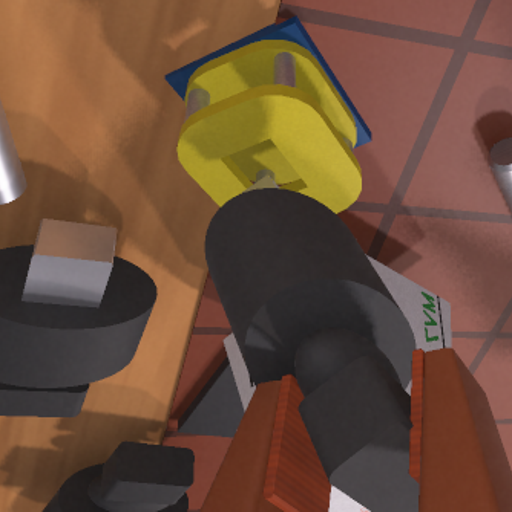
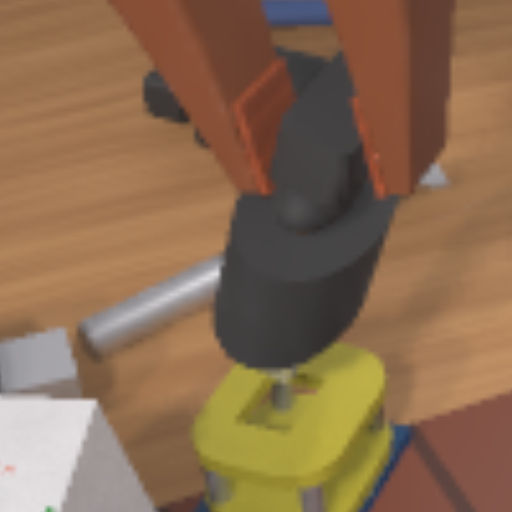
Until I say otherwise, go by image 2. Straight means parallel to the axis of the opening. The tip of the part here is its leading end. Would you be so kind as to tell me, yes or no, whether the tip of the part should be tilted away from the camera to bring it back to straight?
No
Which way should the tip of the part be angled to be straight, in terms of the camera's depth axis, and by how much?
Toward the camera, 13°
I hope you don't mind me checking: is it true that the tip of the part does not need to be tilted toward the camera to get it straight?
No
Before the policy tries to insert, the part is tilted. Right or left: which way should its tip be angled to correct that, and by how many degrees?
Right, 16 degrees
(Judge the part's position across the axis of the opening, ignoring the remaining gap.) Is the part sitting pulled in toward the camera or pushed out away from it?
Pushed out away from the camera, 0.9 mm.
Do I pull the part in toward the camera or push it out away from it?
Pull it in toward the camera, 0.9 mm.
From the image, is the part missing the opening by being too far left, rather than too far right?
No
